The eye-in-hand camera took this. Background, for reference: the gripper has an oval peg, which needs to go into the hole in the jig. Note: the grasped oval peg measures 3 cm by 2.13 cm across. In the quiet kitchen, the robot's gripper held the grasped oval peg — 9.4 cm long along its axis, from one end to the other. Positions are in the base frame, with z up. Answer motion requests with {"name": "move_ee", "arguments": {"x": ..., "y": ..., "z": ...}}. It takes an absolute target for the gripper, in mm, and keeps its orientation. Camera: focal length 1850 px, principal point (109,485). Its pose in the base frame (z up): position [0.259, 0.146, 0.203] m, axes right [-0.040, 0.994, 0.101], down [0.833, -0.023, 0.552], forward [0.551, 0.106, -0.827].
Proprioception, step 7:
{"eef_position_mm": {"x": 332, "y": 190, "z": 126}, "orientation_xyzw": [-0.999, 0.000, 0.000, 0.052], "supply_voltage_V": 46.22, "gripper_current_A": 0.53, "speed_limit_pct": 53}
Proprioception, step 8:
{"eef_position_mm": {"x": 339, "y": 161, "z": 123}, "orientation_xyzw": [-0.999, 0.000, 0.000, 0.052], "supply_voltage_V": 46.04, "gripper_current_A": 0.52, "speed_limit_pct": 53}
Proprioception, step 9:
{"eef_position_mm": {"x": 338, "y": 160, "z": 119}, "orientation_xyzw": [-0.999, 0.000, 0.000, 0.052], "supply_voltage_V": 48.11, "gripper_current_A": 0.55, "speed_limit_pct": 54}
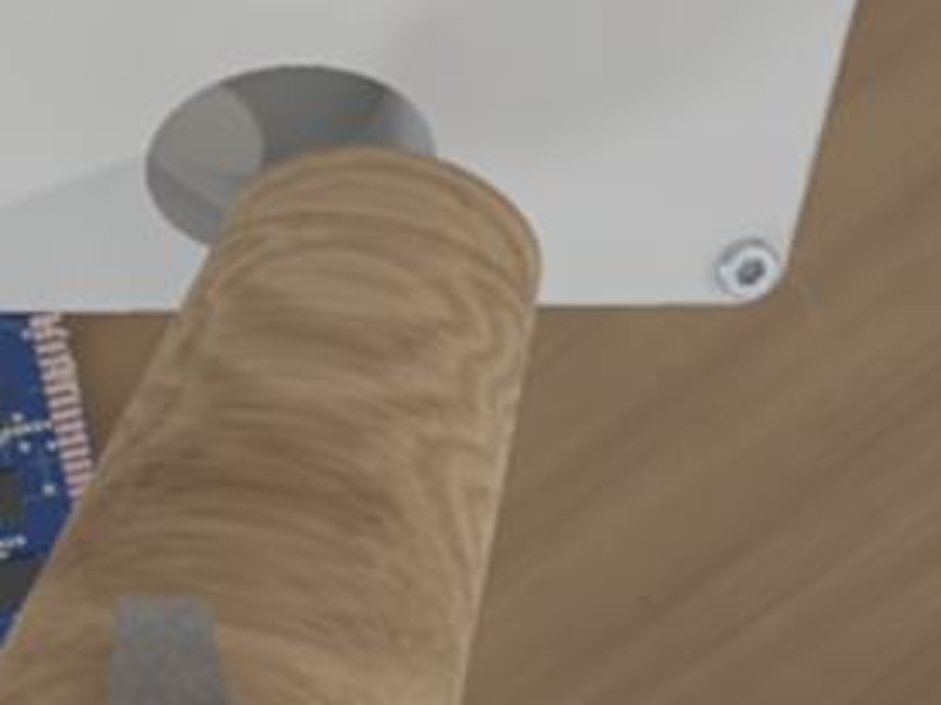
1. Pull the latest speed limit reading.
54%
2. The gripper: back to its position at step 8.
{"name": "move_ee", "arguments": {"x": 339, "y": 161, "z": 123}}
